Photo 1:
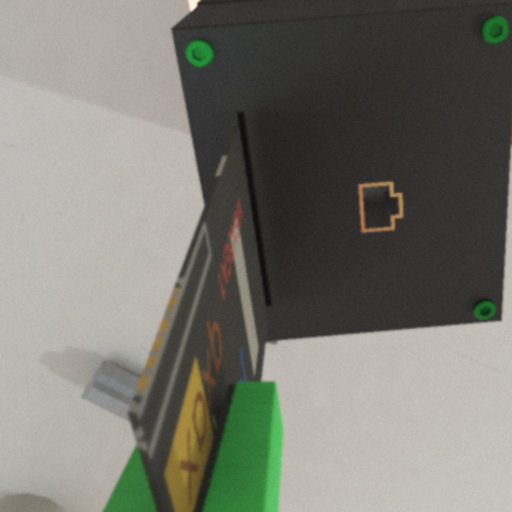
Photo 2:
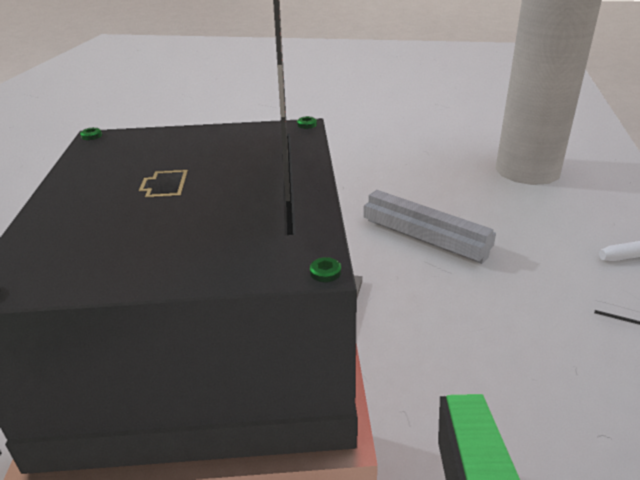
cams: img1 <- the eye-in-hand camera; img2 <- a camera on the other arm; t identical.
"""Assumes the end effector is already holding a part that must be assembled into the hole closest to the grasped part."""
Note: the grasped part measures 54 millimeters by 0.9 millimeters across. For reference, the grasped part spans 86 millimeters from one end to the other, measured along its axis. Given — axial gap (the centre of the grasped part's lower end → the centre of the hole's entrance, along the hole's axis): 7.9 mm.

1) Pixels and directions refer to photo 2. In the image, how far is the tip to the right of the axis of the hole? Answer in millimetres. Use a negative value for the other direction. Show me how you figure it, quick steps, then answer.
Tip at (285, 148), hole at (287, 176)
Gap along the axis ≈ 7.9 mm
Pushed straight in, it lands at (287, 176)
Its miss has a component of 0.0 px to the left
Scale that way ≈ 3.89 px/mm
Offset = 0.0 / 3.89 = 0.0 mm
Answer: 0.0

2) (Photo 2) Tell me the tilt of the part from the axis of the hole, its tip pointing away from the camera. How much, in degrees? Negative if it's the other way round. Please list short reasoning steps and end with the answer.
If it were straight, the part would be seen about 66° from end-on
It's seen about 66° from end-on
Its rear end leans 66 - 66 = 0°
Answer: 0

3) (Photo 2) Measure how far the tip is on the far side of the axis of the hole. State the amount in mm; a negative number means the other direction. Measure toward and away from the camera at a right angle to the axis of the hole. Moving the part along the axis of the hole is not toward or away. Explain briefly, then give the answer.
Photo 2: tip at (285, 148), hole at (287, 176)
Photo 1: tip at (252, 232), hole at (254, 217)
Let g be the gap along the axis, d the offset away from photo 2's camera, and s the offset to the right in photo 2
s ≈ 0.0 mm
In photo 2 it looks 7.0 mm out along the axis: 0.89 g + 0.46 d = 7.0
In photo 1 it looks 3.6 mm out along the axis: 0.46 g + 0.85 d + 0.26 s = 3.6
Solving: g = 7.9 mm, d = 0.0 mm
Answer: 0.0
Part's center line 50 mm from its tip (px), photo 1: (224, 375)
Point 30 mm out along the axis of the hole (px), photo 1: (243, 283)
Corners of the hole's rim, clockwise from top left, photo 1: (237, 117), (243, 117), (270, 303), (265, 304)
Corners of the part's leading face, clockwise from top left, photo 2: (282, 111), (286, 111), (289, 198), (285, 198)
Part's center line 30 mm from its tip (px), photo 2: (278, 21)
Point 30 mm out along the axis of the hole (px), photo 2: (279, 58)
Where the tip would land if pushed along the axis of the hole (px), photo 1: (254, 217)
